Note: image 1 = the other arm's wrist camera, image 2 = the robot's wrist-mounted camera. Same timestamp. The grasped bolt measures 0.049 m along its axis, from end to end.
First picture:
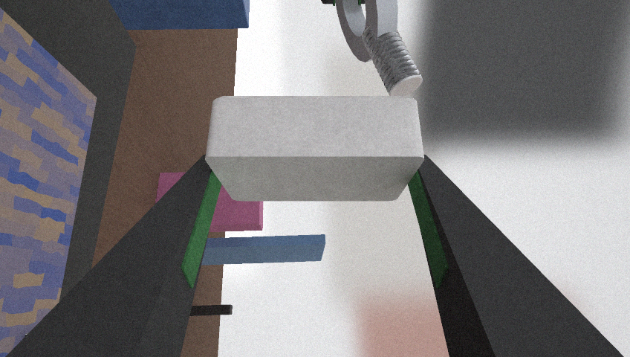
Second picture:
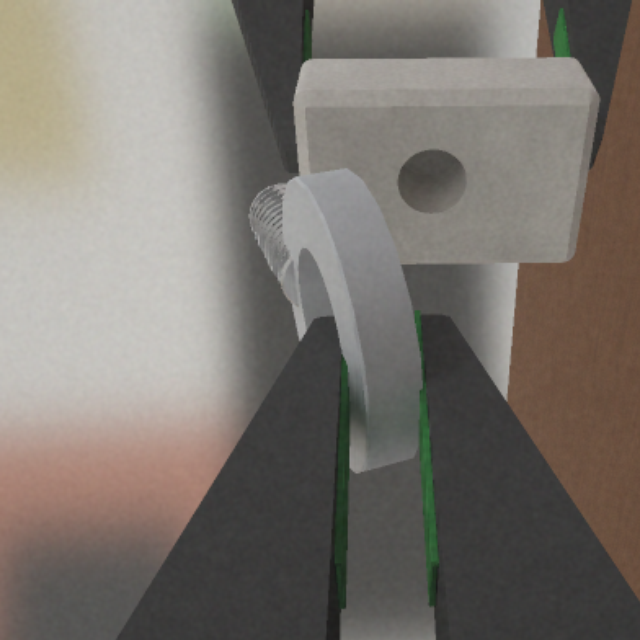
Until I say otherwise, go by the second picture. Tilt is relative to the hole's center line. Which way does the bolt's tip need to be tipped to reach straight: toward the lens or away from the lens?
Toward the lens, by 4.6°.
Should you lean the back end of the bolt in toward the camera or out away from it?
away
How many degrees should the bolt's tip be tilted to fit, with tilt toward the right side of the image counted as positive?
19.0°
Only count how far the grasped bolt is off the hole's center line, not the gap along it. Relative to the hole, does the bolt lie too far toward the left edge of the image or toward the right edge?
It lies too far toward the left edge.
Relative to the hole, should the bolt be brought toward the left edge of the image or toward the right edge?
It should be brought toward the right edge.
